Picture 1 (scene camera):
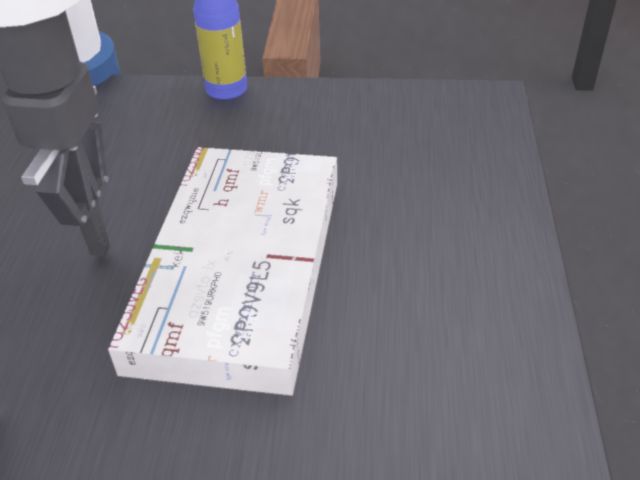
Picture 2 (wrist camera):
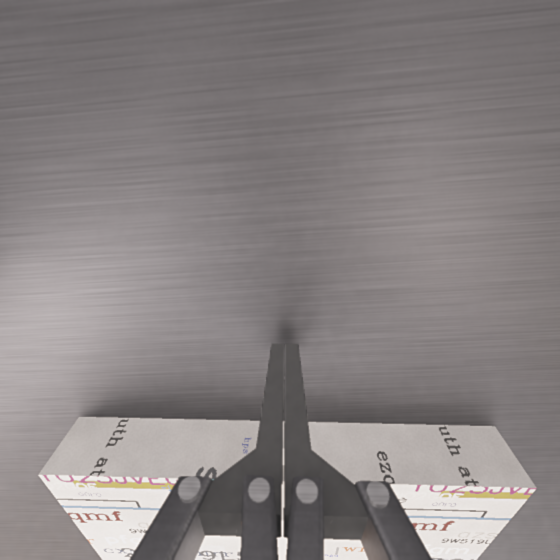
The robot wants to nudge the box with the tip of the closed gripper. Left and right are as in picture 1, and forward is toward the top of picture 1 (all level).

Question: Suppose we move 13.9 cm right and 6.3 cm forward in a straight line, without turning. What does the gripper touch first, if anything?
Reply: The box
